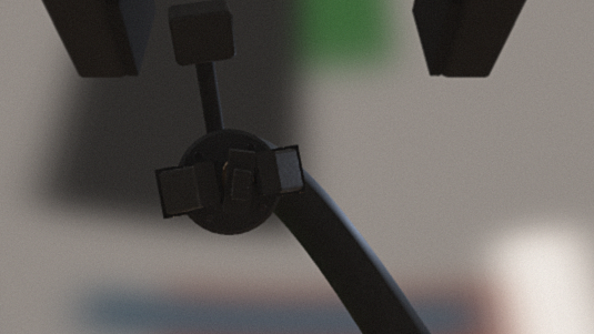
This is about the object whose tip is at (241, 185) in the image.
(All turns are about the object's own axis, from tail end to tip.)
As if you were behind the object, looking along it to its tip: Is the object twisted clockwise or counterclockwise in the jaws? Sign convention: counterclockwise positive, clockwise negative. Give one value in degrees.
16
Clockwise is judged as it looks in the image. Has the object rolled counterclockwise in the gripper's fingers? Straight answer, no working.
No
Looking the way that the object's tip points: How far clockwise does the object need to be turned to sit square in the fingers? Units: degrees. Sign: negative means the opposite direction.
16
